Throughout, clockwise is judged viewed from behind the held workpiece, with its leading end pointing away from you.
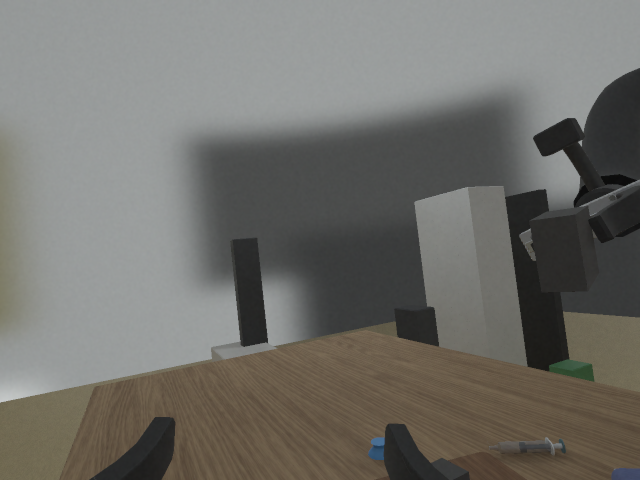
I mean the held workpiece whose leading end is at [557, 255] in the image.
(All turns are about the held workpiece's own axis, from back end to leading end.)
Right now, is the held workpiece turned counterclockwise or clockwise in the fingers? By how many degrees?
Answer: Counterclockwise, 19°
